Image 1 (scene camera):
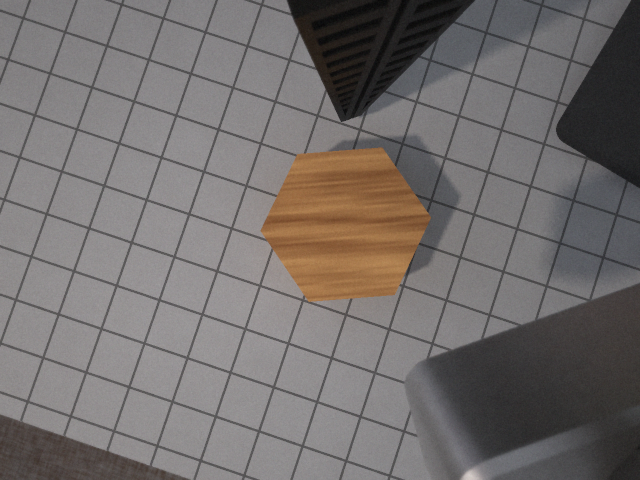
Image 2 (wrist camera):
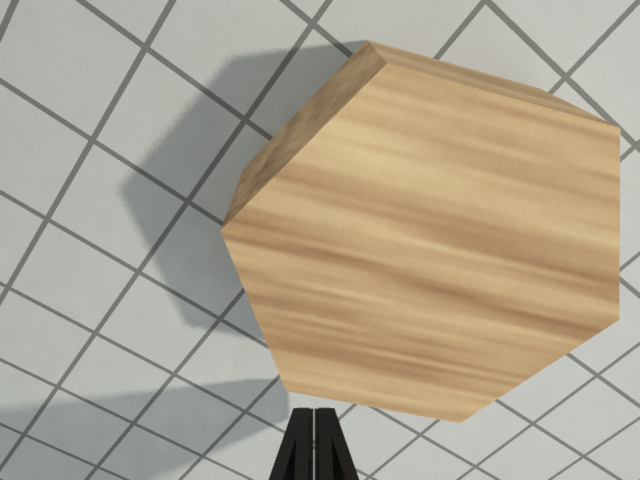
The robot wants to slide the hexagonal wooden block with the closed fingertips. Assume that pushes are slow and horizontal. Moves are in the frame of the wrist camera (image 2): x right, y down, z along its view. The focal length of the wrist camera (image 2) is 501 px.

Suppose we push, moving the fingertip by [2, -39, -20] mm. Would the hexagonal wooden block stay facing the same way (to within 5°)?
No.

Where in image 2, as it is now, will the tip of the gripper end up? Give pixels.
[319, 291]

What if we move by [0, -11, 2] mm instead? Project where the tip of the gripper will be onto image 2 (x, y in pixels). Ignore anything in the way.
[314, 386]
